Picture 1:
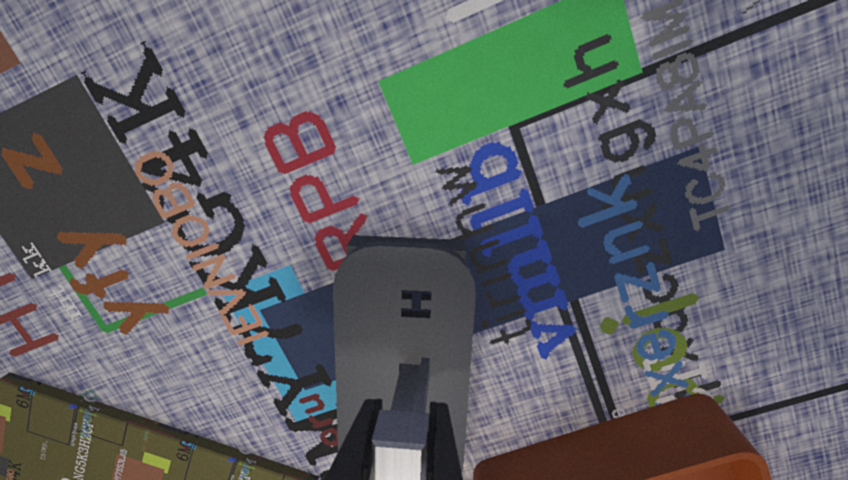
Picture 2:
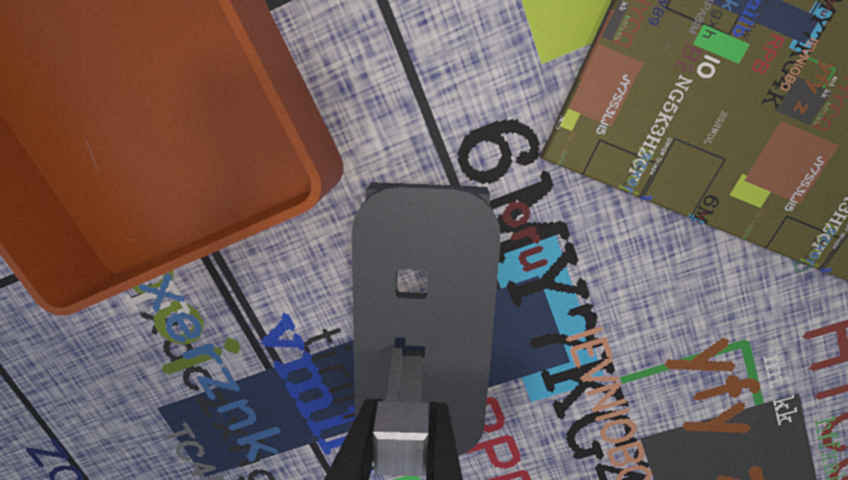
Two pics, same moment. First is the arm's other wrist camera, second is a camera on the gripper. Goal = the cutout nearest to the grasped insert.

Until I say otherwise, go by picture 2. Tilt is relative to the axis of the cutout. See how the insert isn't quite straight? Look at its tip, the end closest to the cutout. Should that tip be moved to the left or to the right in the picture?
Right
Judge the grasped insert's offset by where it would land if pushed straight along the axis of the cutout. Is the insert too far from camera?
Yes
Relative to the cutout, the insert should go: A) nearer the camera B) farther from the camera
A
